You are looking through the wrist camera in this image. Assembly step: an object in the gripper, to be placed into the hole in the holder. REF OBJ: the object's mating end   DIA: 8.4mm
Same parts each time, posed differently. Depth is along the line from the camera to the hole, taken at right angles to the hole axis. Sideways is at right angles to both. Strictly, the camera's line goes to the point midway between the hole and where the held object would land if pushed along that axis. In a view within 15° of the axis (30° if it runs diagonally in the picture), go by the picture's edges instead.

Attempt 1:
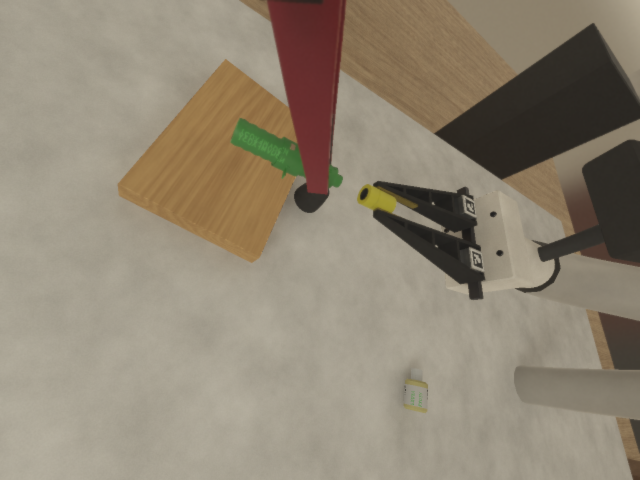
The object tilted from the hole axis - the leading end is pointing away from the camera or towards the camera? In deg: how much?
0.0 deg
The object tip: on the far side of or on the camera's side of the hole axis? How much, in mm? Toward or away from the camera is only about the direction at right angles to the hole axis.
0.0 mm
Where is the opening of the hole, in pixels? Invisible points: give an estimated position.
(363, 194)
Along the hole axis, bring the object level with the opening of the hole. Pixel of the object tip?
(363, 194)
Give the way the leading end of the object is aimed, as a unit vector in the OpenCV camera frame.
[0.84, 0.31, 0.44]

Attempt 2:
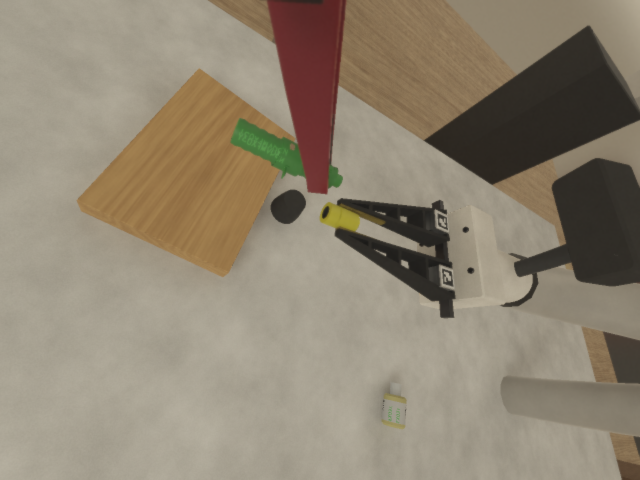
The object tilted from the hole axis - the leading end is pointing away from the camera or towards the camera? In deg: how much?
towards, 0.5 deg
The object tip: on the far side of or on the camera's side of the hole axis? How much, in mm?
camera's side, 0.2 mm
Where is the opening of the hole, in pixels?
(325, 212)
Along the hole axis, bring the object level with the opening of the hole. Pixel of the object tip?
(339, 181)
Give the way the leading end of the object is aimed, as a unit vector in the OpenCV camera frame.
[0.85, 0.31, 0.43]
